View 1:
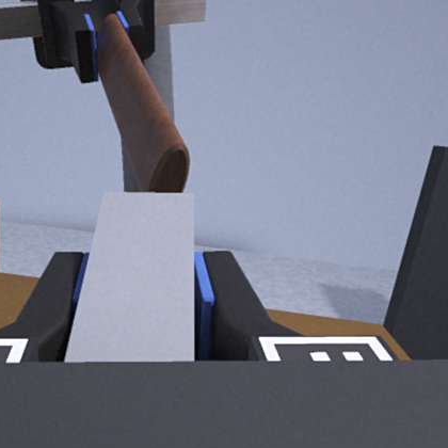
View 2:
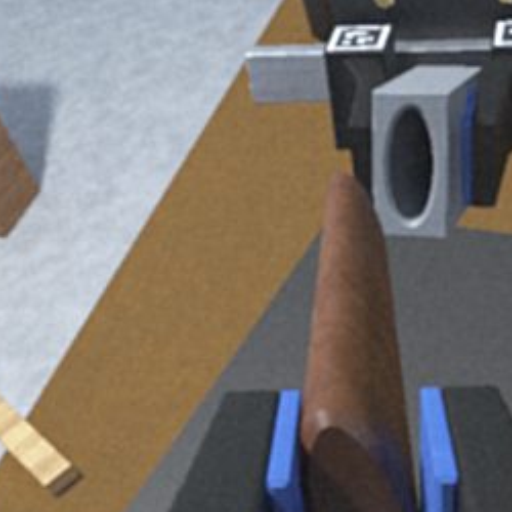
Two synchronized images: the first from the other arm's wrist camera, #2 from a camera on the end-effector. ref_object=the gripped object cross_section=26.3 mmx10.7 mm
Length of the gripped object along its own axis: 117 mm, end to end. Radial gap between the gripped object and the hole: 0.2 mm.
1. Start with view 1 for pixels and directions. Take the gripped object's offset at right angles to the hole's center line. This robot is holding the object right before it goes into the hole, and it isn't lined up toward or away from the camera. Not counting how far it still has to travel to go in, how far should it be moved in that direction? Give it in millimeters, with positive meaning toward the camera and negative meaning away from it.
+6 mm
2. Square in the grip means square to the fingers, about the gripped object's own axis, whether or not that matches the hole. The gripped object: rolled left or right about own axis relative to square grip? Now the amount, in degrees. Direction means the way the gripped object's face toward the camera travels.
Right, 16°
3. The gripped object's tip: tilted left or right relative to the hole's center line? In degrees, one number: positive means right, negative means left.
16
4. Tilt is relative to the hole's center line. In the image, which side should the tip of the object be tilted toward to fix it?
Left
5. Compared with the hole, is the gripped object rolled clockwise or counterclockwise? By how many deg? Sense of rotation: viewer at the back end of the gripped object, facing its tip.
Counterclockwise, 16°
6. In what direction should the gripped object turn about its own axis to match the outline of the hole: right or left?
Left
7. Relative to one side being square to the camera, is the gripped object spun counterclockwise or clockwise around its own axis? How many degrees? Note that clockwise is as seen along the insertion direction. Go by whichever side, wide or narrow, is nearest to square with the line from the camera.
Counterclockwise, 36°
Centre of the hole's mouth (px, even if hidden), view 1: (150, 256)
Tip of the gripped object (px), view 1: (168, 187)
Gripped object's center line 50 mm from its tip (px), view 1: (135, 109)
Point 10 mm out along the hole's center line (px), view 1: (153, 228)
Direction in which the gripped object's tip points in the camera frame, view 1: [0.21, 0.69, -0.70]
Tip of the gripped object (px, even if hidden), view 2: (357, 233)
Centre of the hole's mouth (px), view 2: (410, 167)
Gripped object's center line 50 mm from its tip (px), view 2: (359, 311)
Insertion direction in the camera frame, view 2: [0.26, -0.46, 0.85]
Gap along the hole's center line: 38 mm
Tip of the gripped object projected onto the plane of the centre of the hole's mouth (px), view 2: (398, 192)
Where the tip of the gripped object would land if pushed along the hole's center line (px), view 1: (162, 276)
